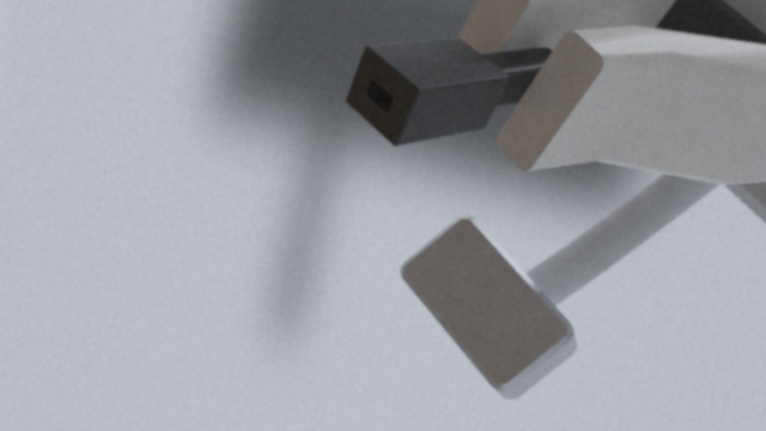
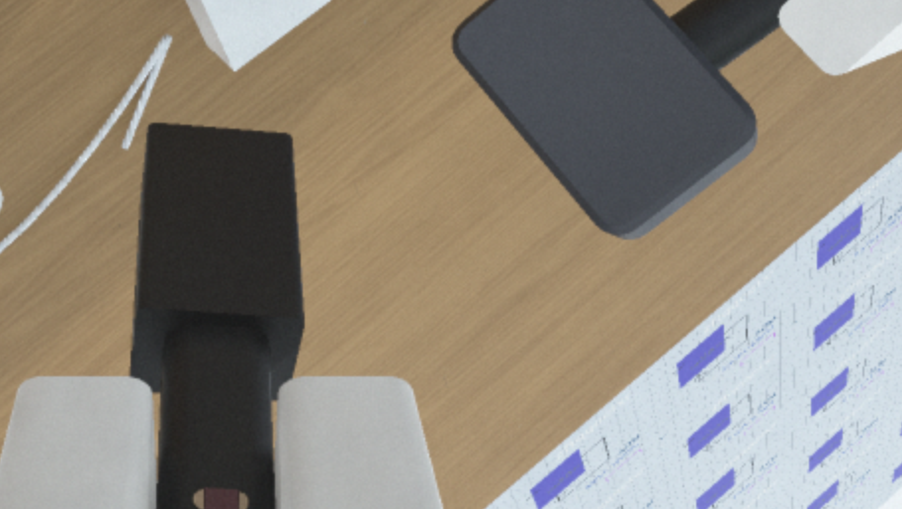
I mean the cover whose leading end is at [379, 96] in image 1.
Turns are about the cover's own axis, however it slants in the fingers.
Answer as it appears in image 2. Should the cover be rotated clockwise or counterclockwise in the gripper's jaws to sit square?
counterclockwise

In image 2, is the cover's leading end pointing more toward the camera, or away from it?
away

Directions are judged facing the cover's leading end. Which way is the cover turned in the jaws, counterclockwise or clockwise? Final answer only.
counterclockwise

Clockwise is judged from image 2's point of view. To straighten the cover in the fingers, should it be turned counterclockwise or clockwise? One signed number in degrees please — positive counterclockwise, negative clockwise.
+6

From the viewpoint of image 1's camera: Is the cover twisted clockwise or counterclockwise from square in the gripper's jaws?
counterclockwise
